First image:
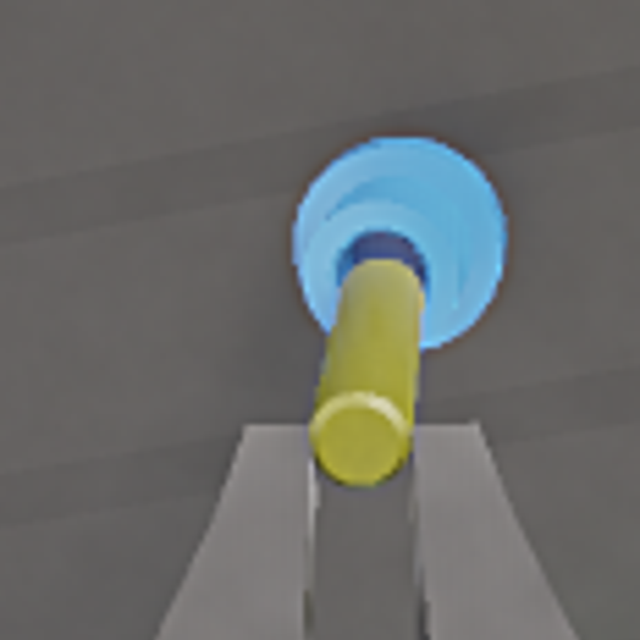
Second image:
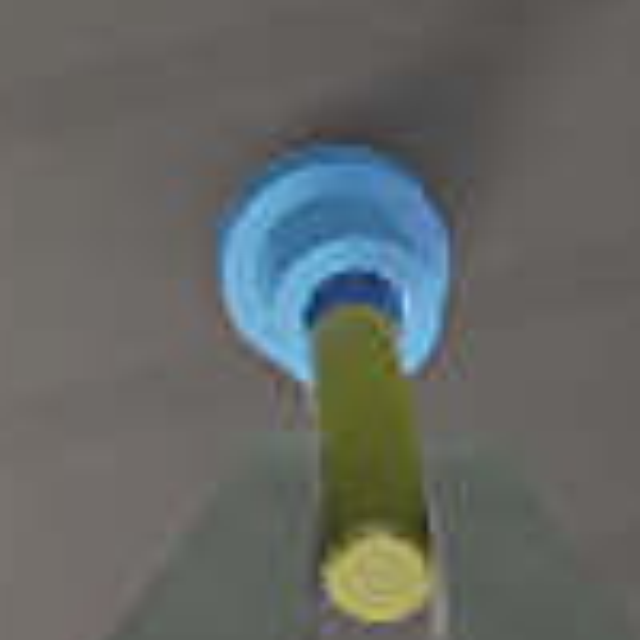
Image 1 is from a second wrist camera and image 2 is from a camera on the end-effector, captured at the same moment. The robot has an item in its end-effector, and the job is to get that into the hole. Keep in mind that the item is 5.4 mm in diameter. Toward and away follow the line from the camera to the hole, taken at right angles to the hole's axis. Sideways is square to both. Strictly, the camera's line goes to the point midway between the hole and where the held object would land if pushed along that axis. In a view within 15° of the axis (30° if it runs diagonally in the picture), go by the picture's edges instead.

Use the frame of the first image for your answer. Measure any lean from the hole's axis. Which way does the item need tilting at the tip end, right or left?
Right
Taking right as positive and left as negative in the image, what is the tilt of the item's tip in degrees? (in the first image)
-6°
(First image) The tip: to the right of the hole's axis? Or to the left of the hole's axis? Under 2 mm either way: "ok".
ok
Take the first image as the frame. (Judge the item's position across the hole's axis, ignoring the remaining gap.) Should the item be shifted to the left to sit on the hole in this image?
Yes
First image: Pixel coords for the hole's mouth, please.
[380, 278]
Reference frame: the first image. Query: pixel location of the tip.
[382, 297]
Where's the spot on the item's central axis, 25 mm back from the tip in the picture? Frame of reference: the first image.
[361, 426]
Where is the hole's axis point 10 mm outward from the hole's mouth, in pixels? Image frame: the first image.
[354, 320]
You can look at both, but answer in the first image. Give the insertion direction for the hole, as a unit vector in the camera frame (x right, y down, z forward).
[0.09, -0.35, 0.93]
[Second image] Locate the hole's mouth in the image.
[355, 317]
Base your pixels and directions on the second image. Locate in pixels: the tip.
[353, 342]
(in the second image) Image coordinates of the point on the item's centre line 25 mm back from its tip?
[377, 547]
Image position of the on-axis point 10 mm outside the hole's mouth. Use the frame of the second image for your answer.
[383, 387]
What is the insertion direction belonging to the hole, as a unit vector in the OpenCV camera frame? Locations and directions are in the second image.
[-0.13, -0.26, 0.96]
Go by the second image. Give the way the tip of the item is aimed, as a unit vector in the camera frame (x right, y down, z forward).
[-0.01, -0.26, 0.97]
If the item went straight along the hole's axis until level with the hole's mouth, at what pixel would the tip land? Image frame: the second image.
[343, 315]
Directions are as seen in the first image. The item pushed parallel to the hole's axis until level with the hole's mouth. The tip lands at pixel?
[391, 281]
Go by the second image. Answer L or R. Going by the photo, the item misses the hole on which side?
L
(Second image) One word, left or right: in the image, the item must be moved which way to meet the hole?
right
